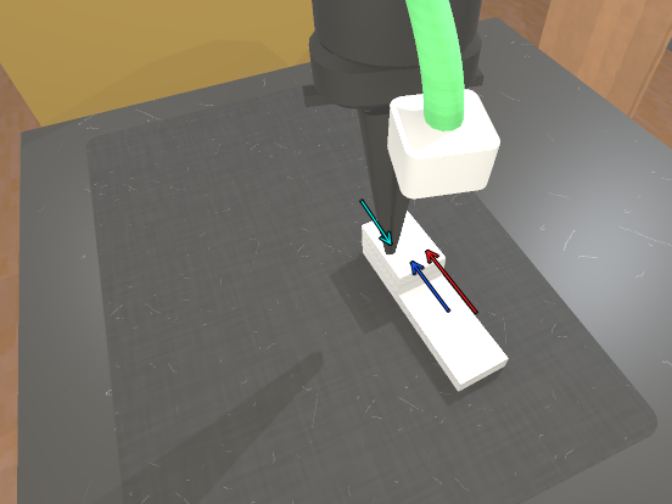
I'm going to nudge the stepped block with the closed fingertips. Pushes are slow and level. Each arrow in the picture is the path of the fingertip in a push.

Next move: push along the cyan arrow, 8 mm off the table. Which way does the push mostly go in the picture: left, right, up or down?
down

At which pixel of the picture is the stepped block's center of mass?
[416, 277]

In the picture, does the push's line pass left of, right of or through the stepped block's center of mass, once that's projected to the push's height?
Through it

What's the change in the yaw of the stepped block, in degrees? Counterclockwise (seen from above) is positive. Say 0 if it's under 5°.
0
